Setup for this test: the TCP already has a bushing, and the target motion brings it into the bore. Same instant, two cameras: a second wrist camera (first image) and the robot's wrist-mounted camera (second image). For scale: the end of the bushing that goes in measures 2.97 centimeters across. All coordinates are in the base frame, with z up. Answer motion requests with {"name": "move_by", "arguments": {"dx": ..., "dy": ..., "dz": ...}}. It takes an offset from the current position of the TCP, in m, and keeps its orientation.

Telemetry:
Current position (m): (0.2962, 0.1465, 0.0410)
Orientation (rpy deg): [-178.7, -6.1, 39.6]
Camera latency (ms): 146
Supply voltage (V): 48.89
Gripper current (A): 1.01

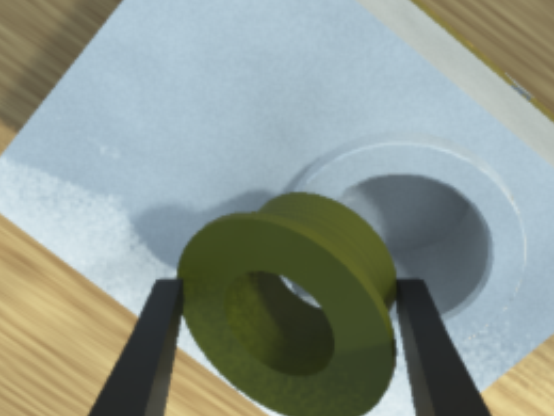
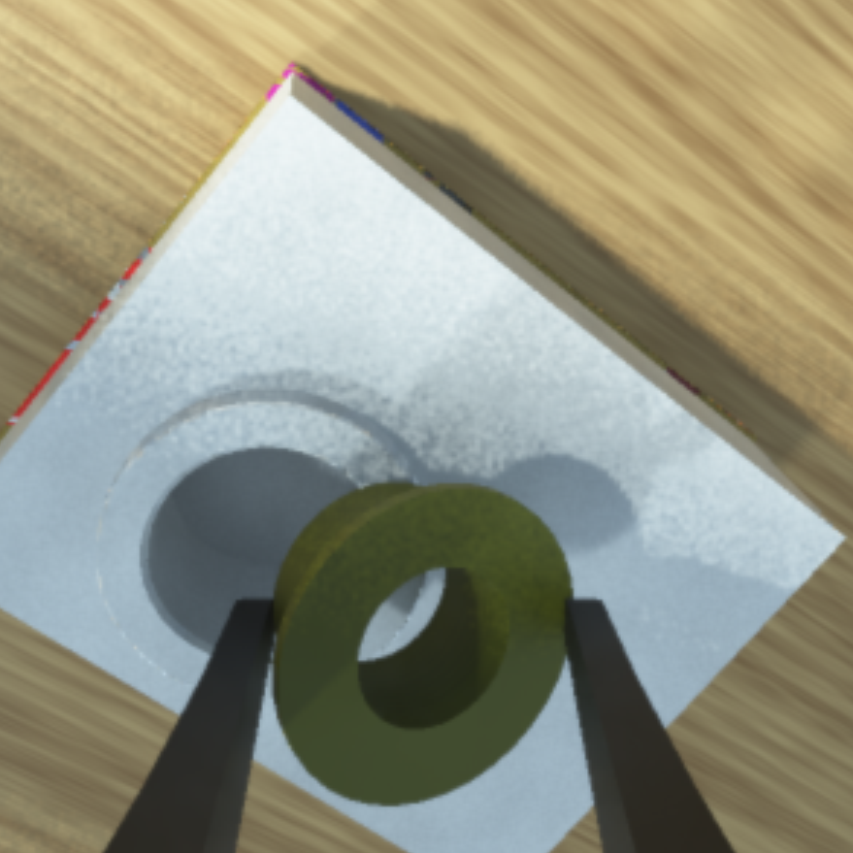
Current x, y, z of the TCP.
(0.2962, 0.1465, 0.0410)
